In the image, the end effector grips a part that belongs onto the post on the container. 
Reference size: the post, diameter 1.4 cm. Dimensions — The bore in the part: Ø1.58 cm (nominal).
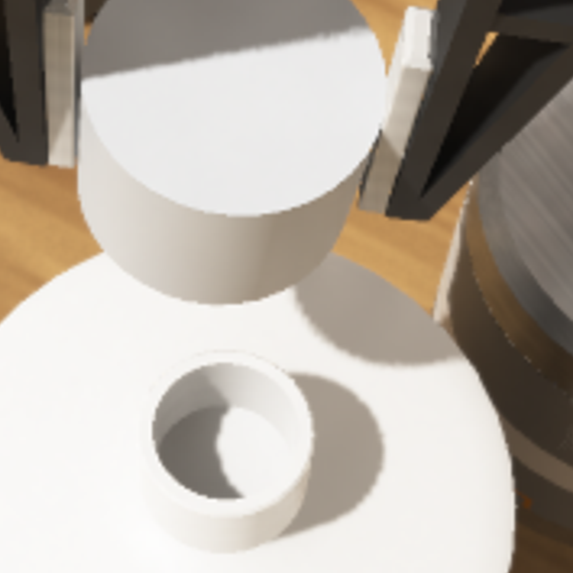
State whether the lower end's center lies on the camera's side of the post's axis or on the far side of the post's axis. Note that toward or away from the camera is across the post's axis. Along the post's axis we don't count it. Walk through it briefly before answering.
Lower end at [214, 180], post at [225, 430]
Gap along the axis ≈ 14.8 mm
Pushed straight on, it lands at [211, 270]
Its miss has a component of 158.6 px away from the camera
Scale that way ≈ 11.42 px/mm
Offset = 158.6 / 11.42 = 13.9 mm
So: far side
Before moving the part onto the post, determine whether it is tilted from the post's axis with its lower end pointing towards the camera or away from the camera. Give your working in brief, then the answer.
Lower end at [214, 180]
10 mm back along its center line: [227, 115]
If it were straight, that would be at [216, 108]
The difference has a component of 6.8 px towards the camera
At about 12.31 px/mm, that's 6.8 / 12.31 = 0.6 mm
Its top leans asin(0.6 / 10) = 3° that way, so its lower end points away from the camera
So: away
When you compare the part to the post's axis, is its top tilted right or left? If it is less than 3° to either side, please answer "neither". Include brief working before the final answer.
Lower end at [214, 180]
10 mm back along its center line: [227, 115]
If it were straight, that would be at [216, 108]
The difference has a component of 10.8 px right
At about 14.47 px/mm, that's 10.8 / 14.47 = 0.7 mm
Its top leans asin(0.7 / 10) = 4° that way, so its lower end points left
So: right
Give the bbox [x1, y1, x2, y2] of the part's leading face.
[77, 61, 349, 306]
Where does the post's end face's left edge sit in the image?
[136, 426]
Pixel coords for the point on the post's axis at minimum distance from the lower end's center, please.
[230, 351]
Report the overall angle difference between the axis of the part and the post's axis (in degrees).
5°
